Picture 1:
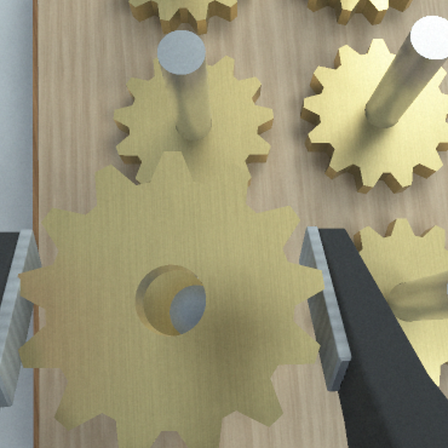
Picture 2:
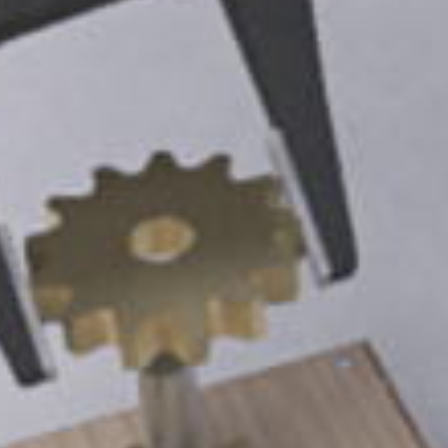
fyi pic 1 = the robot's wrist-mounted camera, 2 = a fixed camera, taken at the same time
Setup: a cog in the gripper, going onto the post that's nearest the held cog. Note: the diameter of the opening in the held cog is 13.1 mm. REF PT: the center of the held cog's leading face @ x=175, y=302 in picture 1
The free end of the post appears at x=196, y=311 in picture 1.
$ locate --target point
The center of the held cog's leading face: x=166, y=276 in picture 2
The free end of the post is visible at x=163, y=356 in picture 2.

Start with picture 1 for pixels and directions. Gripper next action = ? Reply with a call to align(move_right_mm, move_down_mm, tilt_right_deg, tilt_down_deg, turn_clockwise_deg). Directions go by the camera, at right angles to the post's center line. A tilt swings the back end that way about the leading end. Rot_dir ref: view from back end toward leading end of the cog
align(2.8, 1.0, 0, 0, 0)
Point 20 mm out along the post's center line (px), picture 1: x=190, y=308
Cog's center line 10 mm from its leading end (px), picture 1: x=170, y=300
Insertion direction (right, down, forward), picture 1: [-0.02, 0.20, 0.98]
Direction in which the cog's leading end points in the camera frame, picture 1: [-0.02, 0.20, 0.98]
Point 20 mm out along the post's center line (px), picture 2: x=153, y=286
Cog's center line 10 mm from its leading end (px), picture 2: x=160, y=239
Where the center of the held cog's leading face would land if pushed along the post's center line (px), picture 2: x=177, y=355
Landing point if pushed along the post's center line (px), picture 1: x=184, y=307
